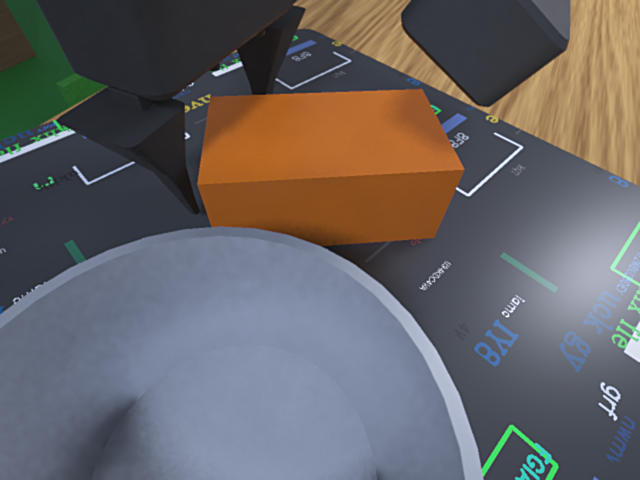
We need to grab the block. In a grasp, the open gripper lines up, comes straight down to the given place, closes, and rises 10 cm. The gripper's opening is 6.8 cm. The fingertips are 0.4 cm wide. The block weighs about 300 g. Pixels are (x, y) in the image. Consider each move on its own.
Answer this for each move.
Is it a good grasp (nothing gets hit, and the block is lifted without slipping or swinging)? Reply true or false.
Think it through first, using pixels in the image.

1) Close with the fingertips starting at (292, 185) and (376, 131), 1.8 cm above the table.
Way in: a finger hits the block at (286, 137).
Answer: false

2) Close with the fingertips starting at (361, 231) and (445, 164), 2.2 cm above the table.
Way in: clear.
The fingers overlap it by 2.5 cm from their tips.
They meet a corner or a slope.
That's too steep for friction to hold.
Answer: false
